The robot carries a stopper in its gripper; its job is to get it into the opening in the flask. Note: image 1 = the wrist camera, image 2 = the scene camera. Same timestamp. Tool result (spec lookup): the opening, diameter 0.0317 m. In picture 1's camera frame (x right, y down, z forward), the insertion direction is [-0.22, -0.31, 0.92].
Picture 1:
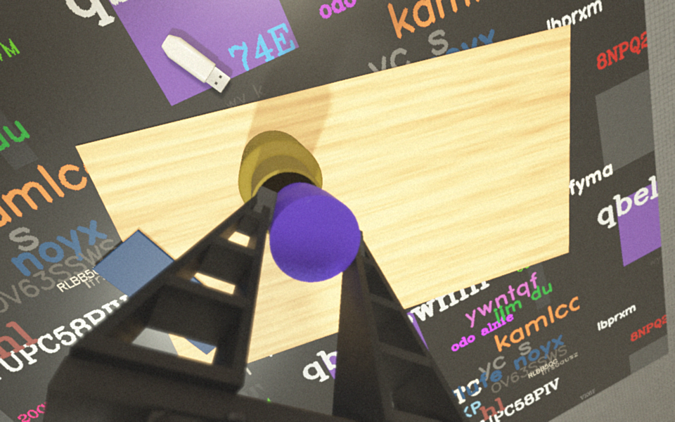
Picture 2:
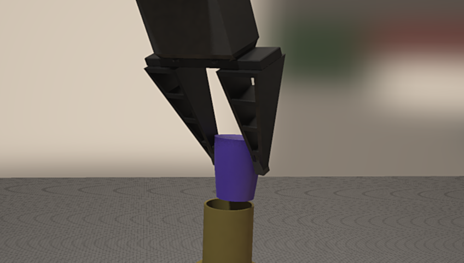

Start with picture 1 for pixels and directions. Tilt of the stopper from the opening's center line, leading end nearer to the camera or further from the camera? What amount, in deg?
1 deg further
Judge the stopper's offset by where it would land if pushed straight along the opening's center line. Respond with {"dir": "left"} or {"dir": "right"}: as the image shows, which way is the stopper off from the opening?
{"dir": "right"}
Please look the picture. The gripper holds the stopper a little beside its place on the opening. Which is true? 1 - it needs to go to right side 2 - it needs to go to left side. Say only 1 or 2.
2
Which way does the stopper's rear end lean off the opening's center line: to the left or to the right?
Right
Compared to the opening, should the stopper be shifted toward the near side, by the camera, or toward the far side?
Toward the near side, 2.5 mm.
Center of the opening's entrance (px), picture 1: (288, 205)
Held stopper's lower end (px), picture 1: (299, 210)
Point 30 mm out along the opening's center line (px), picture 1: (296, 226)
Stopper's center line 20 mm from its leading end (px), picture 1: (306, 222)
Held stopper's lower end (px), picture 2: (235, 197)
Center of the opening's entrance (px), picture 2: (229, 204)
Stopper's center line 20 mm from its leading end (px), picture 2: (236, 168)
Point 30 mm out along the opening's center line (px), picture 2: (230, 161)
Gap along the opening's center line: 0.0056 m
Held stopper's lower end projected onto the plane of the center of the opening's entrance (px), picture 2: (234, 205)
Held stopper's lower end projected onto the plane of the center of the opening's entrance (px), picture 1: (298, 206)
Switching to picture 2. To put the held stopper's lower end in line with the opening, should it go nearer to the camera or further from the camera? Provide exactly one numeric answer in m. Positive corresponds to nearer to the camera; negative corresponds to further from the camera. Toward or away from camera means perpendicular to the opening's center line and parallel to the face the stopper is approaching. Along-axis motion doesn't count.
-0.0022
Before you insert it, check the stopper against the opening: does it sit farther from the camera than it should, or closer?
Closer
